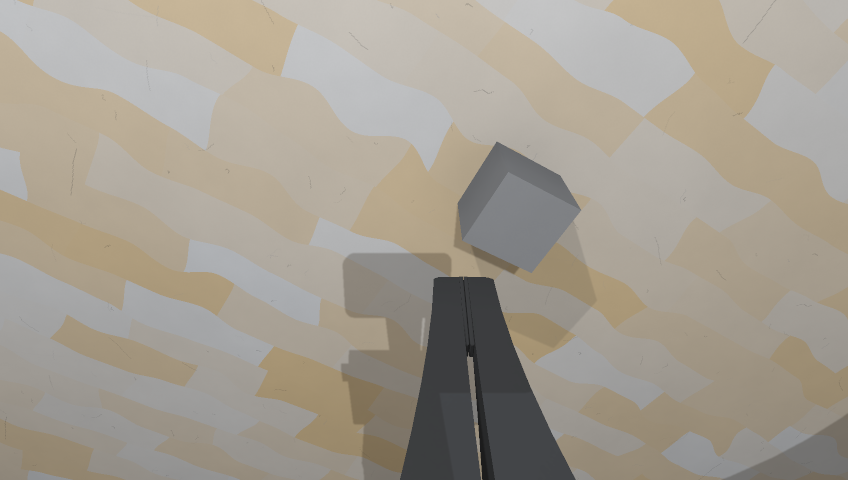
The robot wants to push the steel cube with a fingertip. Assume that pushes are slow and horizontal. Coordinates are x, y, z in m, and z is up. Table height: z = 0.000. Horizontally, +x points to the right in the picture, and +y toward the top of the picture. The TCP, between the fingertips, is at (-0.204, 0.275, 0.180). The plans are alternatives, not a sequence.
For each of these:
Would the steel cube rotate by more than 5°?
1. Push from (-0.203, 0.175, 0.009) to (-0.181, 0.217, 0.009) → Yes
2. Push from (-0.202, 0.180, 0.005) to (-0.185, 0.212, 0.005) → Yes
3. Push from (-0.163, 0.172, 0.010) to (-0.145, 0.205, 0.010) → Yes
